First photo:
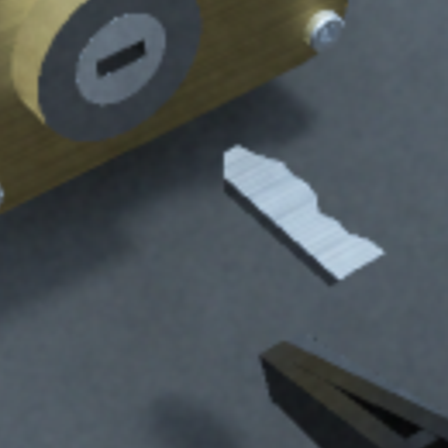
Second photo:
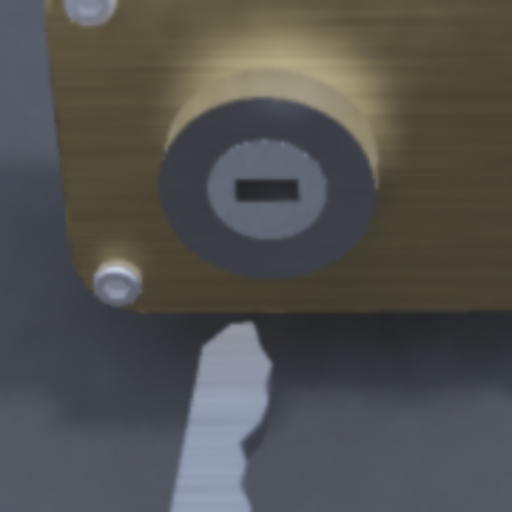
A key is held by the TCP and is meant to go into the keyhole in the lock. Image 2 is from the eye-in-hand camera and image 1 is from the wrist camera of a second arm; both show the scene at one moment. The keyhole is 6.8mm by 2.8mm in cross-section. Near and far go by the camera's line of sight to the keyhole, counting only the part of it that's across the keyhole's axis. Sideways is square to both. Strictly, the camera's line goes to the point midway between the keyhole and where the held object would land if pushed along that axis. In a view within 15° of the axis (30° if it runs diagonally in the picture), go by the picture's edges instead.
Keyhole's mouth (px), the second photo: [267, 190]
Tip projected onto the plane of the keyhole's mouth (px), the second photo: [267, 190]
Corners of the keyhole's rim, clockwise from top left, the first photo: [96, 61], [144, 38], [145, 56], [97, 79]
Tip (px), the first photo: [231, 157]
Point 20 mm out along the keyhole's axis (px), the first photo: [223, 149]
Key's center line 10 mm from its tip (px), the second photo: [230, 416]

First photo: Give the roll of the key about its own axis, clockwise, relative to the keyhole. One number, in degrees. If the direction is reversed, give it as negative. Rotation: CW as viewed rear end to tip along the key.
0
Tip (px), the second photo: [243, 334]
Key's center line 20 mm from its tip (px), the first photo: [341, 255]
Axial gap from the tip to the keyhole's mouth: 21.5 mm
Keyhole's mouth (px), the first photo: [121, 58]
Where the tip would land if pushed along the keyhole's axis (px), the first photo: [121, 59]

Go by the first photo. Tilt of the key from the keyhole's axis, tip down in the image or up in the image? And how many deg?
0°
